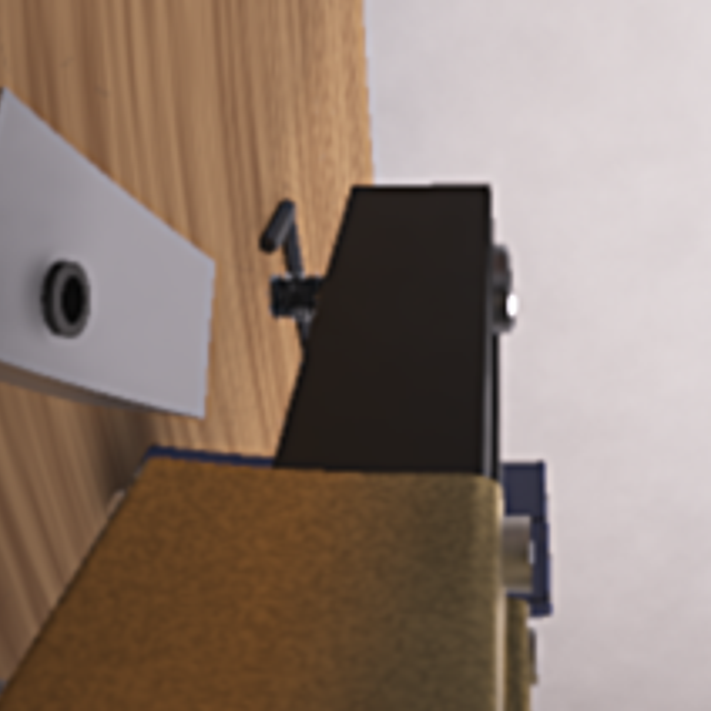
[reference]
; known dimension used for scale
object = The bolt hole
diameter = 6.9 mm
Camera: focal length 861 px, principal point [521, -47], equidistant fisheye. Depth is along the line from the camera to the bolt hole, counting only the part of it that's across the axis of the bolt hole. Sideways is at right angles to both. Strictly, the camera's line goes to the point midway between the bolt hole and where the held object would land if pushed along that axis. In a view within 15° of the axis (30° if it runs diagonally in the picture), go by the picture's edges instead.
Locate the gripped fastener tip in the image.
[272, 296]

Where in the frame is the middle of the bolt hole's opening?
[72, 300]

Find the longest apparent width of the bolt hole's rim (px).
50 px

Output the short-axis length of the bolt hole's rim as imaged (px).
24 px

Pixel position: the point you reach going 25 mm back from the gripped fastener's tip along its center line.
[474, 290]

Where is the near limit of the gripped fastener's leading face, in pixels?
[267, 296]

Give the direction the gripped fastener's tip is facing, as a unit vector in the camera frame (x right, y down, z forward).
[-1.00, 0.06, -0.06]

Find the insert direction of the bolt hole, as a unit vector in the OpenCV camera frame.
[-1.00, 0.04, -0.01]

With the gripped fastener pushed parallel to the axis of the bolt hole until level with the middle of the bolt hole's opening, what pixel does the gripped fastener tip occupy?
[71, 282]
